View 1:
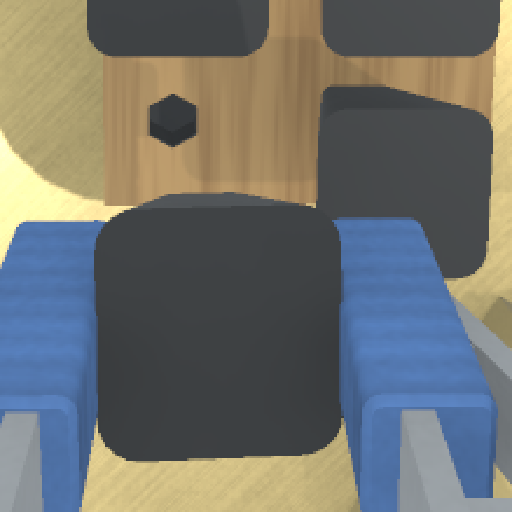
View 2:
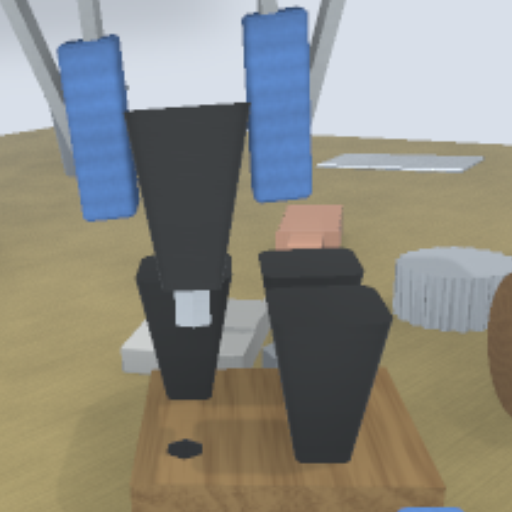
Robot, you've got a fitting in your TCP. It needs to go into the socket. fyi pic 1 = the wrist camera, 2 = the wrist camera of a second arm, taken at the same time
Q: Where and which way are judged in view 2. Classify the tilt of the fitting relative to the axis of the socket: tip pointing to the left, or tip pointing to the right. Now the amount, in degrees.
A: Left, 1 degree

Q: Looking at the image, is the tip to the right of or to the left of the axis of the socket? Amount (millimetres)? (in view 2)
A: Right, 2.1 mm

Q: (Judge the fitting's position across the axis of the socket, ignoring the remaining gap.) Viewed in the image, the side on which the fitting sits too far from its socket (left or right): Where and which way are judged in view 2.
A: Right

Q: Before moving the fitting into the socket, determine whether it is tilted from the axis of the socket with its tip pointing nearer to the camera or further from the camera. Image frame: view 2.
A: Nearer

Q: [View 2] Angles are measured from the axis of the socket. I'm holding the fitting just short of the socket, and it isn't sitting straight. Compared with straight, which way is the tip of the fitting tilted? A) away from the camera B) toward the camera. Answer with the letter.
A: B

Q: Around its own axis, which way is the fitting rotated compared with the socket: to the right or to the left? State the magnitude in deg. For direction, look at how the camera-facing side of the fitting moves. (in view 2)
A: Right, 1 degree

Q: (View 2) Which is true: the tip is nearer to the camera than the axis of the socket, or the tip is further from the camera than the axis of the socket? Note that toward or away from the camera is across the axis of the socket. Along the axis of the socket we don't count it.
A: Nearer

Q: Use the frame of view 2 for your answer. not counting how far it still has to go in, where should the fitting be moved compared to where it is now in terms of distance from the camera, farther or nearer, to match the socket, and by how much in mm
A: farther, 3.5 mm
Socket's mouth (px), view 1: (172, 120)
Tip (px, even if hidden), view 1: (200, 225)
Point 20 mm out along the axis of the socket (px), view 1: (175, 178)
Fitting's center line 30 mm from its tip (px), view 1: (219, 330)
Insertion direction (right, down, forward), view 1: [-0.05, -0.15, 0.99]
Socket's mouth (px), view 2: (185, 448)
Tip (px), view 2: (193, 323)
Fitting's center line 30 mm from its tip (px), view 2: (187, 114)
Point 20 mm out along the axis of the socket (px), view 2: (179, 337)
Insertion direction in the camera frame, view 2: [0.08, 0.92, 0.38]
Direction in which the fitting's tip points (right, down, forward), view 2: [0.06, 0.97, 0.24]
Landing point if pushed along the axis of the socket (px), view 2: (198, 459)
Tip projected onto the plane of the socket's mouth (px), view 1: (192, 148)

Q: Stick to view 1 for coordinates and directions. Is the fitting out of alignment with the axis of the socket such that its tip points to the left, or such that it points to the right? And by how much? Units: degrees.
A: Left, 1 degree

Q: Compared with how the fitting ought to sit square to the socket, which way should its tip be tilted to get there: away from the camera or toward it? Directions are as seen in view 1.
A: Toward it

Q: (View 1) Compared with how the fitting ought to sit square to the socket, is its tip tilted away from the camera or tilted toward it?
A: Away from the camera
